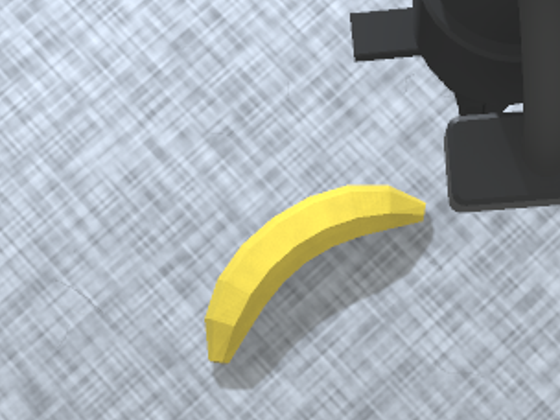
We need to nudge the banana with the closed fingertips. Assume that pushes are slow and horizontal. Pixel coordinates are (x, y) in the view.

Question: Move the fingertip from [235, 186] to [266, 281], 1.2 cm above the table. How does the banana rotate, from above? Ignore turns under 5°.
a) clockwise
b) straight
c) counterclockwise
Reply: c
